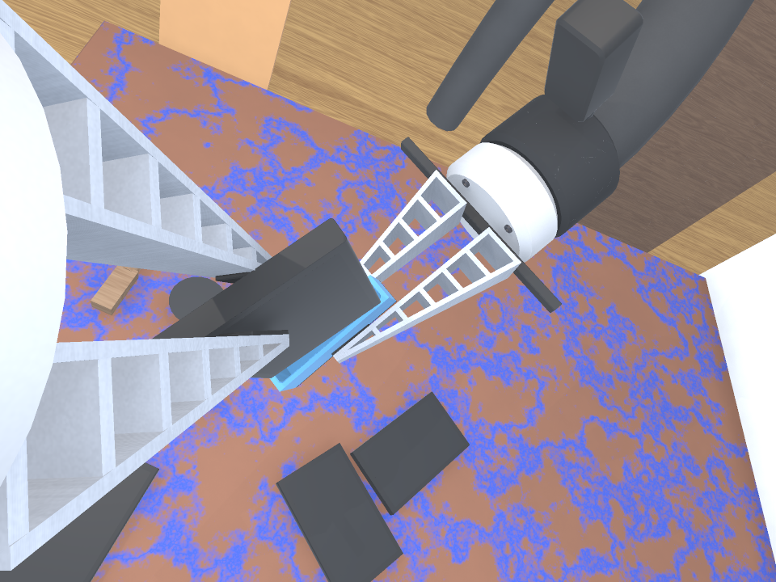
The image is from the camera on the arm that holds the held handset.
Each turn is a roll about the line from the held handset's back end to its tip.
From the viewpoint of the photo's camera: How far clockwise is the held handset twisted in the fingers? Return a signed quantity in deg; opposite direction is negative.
-30
